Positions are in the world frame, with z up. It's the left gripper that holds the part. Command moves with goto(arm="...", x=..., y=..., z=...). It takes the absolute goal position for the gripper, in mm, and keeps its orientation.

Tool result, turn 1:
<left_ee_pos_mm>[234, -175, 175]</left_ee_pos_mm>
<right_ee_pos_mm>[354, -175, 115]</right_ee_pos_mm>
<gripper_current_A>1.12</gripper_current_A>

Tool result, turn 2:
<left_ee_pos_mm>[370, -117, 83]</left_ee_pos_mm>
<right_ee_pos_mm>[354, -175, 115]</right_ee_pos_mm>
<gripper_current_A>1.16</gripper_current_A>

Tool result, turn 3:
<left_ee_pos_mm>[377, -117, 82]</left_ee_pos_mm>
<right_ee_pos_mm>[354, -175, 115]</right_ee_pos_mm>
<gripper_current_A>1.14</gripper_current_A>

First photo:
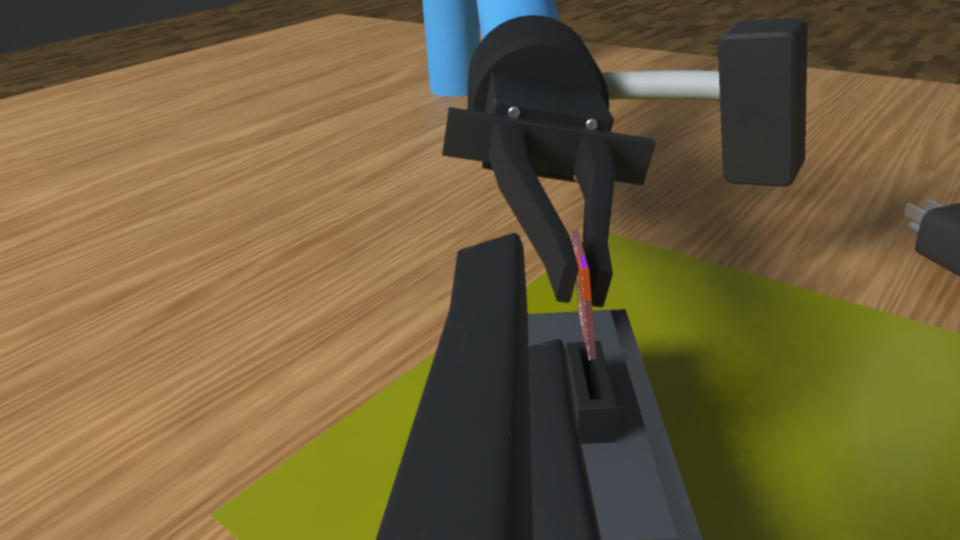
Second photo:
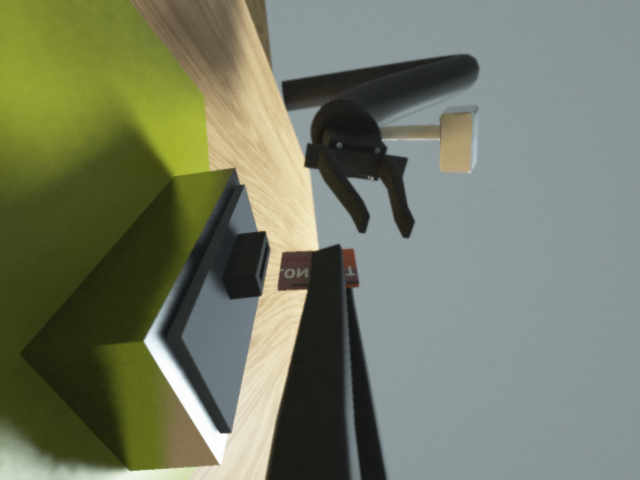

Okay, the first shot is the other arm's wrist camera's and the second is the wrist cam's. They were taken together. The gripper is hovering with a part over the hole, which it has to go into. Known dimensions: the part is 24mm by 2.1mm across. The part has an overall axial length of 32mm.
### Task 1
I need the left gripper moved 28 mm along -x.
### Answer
goto(arm="left", x=349, y=-117, z=82)
